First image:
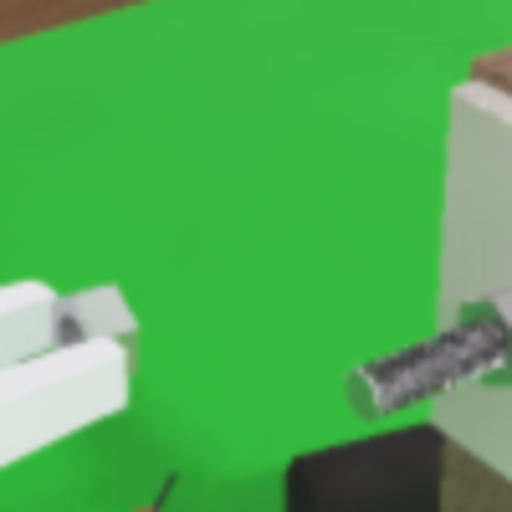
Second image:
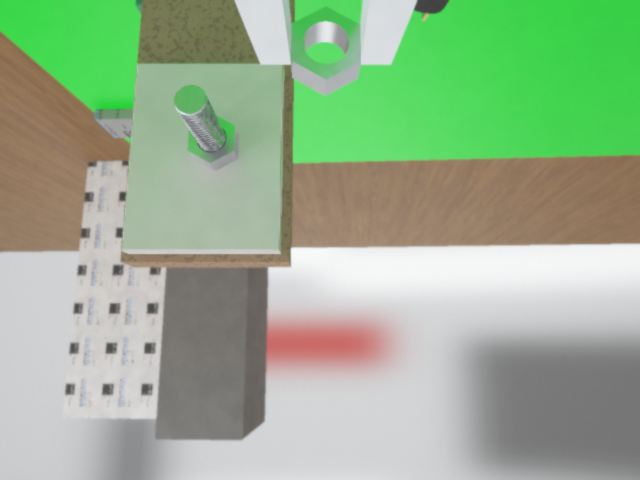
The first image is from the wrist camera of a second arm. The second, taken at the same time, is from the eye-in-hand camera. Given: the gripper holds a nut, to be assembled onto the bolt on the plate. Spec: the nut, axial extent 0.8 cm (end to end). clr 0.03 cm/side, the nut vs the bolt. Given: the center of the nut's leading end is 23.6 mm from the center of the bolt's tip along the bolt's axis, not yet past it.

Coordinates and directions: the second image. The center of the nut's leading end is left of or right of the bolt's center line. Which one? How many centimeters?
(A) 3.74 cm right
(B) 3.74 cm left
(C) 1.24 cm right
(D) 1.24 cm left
A

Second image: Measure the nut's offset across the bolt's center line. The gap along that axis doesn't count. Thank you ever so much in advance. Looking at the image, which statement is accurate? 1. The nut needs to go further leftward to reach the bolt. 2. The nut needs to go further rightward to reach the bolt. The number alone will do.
1

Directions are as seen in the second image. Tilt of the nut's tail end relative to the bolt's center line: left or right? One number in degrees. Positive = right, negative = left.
1.3

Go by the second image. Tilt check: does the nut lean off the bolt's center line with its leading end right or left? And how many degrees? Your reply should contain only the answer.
left, 1.3 degrees

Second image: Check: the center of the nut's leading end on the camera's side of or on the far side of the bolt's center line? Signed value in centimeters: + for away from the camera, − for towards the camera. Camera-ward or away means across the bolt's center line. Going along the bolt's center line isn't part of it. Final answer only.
-1.26

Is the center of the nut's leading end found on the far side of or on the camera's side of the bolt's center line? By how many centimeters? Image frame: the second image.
camera's side, 1.26 cm

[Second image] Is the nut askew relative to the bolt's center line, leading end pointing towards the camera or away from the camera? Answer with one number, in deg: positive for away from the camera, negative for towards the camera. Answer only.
2.0
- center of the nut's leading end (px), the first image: (116, 330)
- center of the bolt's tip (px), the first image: (360, 396)
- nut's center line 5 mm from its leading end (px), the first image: (91, 337)
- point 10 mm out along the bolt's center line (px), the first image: (313, 416)
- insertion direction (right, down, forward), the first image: [0.78, -0.31, 0.53]
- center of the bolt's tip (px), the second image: (190, 99)
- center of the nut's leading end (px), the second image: (324, 61)
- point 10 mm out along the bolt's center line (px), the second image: (180, 82)
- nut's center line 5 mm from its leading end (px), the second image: (325, 50)
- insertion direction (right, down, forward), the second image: [0.00, 0.21, 0.98]
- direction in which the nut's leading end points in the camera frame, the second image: [-0.03, 0.18, 0.98]
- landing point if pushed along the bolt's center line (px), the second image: (325, 104)
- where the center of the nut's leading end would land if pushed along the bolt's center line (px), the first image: (226, 290)
